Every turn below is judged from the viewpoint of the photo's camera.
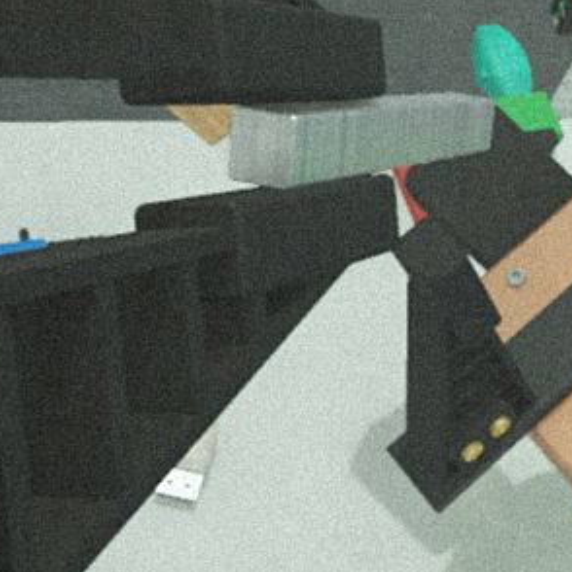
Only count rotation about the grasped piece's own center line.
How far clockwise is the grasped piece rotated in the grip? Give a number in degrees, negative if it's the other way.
12.8
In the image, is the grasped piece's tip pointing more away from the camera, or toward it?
Away
